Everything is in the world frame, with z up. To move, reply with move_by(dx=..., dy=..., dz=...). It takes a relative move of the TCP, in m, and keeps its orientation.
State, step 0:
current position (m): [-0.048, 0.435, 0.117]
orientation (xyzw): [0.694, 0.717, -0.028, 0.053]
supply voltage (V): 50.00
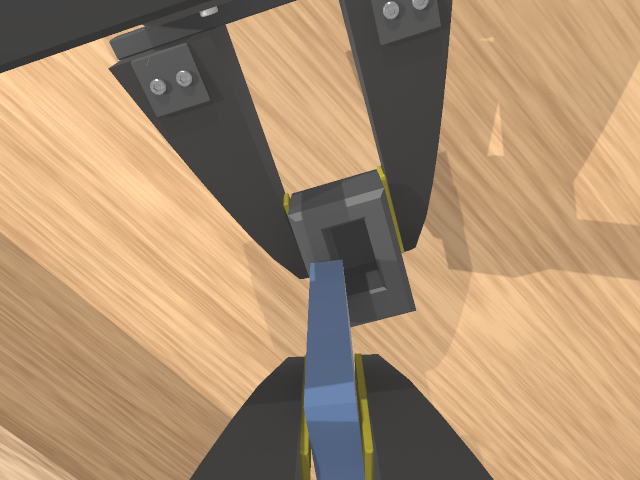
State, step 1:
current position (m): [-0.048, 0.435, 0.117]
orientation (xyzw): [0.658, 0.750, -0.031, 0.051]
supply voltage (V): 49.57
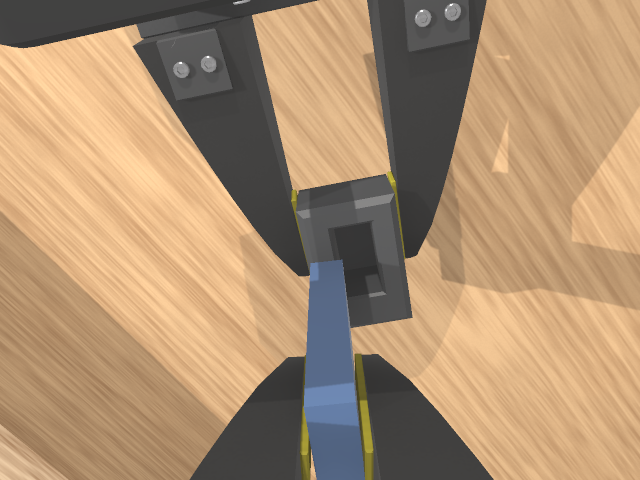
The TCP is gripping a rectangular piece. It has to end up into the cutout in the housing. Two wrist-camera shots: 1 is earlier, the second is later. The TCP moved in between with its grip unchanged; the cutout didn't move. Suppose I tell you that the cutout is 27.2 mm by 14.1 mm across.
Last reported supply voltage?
49.57 V
